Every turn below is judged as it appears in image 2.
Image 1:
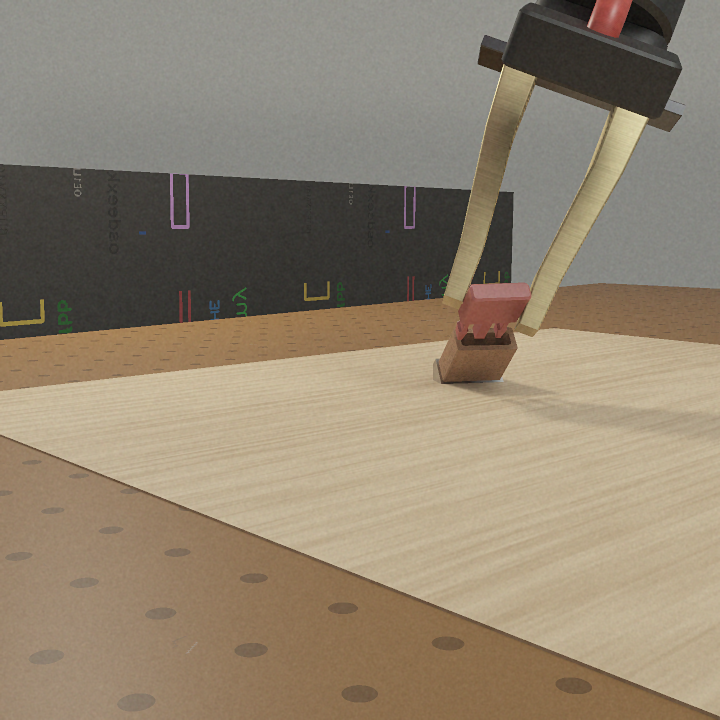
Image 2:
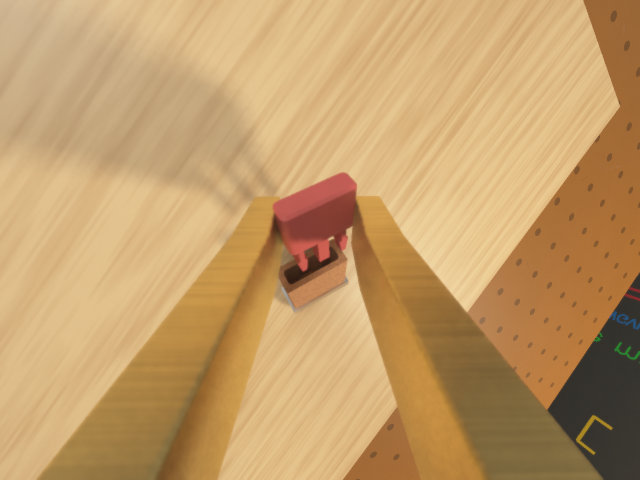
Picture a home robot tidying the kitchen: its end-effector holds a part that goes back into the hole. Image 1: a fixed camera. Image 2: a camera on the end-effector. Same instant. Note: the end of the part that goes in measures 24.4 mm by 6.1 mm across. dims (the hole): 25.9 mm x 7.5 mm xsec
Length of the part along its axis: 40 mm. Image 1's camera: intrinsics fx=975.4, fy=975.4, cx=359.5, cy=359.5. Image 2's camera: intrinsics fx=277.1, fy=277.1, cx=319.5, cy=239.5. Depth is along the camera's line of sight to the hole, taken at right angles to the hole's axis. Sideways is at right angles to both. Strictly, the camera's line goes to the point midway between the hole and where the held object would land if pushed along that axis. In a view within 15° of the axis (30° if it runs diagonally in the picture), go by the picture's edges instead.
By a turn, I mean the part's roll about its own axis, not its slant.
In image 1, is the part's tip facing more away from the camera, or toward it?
Away
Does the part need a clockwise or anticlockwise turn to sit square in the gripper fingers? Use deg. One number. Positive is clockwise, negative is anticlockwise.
+28.9
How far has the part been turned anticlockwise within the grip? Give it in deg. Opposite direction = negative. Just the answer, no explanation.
+28.9
